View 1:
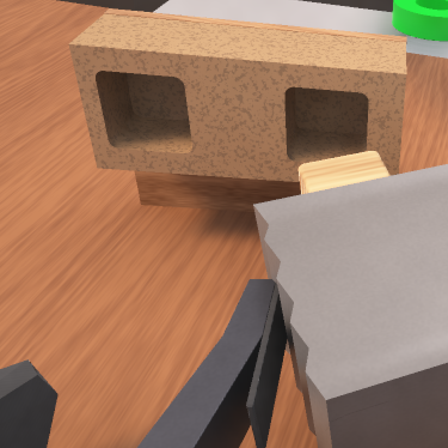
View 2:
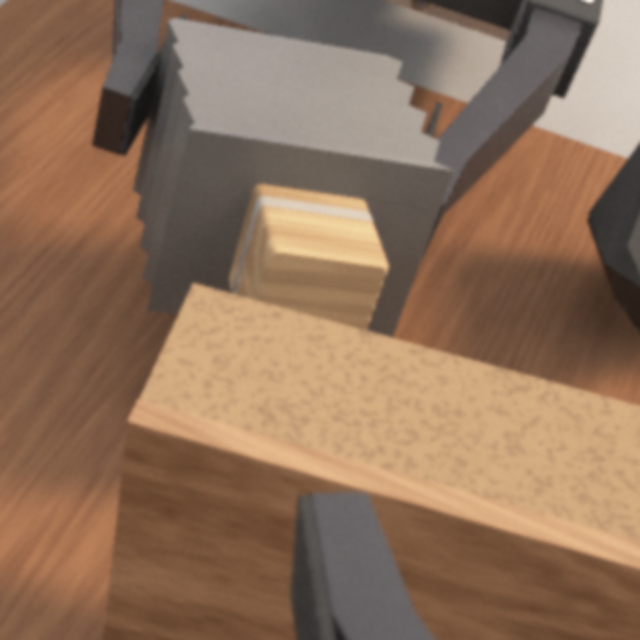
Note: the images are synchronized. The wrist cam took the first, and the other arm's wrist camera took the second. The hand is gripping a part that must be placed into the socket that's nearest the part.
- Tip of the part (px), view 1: x=339, y=187
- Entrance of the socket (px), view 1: x=326, y=128
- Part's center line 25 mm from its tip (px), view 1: x=368, y=250
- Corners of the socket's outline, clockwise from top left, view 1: x=284, y=86, x=368, y=93, x=365, y=166, x=286, y=160
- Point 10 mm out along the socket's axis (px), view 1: x=323, y=143
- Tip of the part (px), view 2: x=315, y=308
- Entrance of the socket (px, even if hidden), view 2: x=316, y=413
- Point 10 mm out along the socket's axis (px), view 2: x=330, y=372
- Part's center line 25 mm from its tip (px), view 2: x=294, y=233
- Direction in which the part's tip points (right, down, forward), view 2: [0.10, 0.64, -0.76]
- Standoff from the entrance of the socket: 28.2 mm
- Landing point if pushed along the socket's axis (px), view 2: x=276, y=416
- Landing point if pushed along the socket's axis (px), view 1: x=347, y=139

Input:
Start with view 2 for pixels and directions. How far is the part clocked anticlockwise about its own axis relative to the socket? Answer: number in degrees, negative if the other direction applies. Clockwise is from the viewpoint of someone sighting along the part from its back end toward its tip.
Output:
5

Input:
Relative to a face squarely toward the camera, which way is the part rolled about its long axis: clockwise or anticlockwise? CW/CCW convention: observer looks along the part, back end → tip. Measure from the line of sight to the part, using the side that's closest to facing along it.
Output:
Anticlockwise

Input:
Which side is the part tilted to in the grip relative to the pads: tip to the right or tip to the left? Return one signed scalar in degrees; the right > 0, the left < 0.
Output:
20

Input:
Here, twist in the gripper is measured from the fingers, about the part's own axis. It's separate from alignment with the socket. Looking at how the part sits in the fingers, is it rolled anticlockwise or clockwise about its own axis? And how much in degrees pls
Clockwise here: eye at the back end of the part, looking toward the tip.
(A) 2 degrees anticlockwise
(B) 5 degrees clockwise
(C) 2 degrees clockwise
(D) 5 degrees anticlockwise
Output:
C

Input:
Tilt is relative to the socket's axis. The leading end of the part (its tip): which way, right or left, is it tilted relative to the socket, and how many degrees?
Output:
Right, 20°

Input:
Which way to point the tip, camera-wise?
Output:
Away from the camera.

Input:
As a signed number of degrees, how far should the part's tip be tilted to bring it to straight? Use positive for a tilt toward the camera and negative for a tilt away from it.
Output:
-9°

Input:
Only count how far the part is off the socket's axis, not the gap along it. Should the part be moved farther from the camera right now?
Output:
No

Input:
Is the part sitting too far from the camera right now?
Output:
Yes

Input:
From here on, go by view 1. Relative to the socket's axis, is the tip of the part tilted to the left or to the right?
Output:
Left

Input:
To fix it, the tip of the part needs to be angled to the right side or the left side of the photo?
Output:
It needs to be angled to the right side.

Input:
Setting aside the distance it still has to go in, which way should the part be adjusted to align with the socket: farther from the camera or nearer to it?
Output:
Nearer
